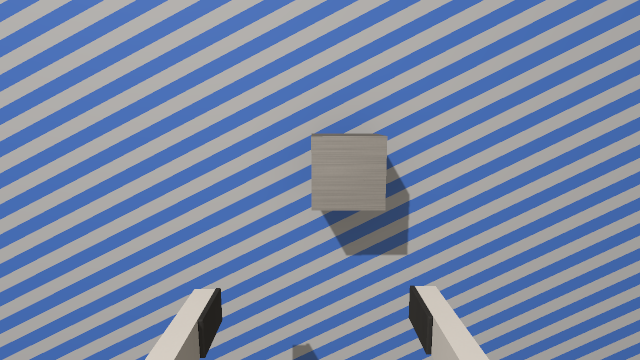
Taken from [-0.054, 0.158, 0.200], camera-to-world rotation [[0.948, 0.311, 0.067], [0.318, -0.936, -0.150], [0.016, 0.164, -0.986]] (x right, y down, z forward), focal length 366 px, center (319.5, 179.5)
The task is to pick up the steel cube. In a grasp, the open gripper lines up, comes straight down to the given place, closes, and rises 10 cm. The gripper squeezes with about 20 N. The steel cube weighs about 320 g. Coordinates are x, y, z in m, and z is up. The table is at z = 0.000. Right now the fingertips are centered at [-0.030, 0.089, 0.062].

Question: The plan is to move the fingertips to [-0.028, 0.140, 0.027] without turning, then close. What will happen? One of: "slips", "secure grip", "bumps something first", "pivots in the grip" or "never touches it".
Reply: secure grip

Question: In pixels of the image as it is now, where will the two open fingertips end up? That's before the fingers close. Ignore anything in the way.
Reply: [273, 174] and [432, 173]

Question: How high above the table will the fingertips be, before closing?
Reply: 0.027 m

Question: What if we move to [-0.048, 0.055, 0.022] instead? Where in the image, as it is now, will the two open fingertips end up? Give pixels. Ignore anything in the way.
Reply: [189, 313] and [335, 311]

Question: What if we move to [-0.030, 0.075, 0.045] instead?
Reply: [222, 312] and [389, 310]

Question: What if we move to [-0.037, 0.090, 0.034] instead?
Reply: [223, 269] and [382, 267]

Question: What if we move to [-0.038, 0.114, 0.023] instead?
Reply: [239, 215] and [392, 214]

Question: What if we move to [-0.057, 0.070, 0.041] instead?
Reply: [165, 300] and [329, 298]

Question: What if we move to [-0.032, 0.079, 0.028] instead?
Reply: [228, 287] and [381, 285]

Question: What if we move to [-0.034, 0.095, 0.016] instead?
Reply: [240, 248] and [385, 246]
